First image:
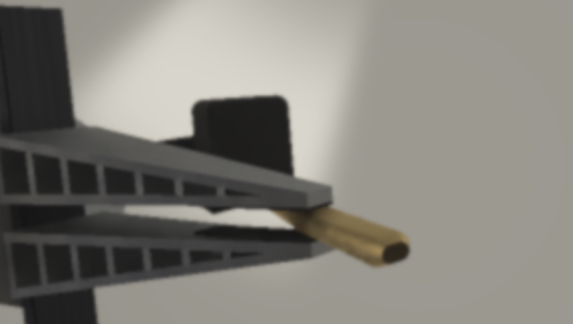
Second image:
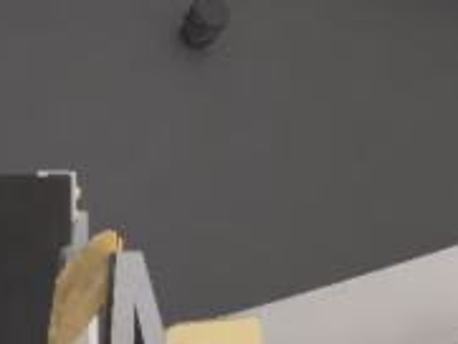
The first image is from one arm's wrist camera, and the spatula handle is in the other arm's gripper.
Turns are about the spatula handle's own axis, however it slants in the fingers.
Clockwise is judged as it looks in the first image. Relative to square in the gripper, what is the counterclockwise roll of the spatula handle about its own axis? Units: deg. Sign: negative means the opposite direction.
7.9

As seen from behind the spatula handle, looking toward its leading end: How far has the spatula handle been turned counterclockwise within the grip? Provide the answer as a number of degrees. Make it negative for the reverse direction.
-7.9

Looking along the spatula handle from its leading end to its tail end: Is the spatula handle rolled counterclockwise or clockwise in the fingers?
counterclockwise
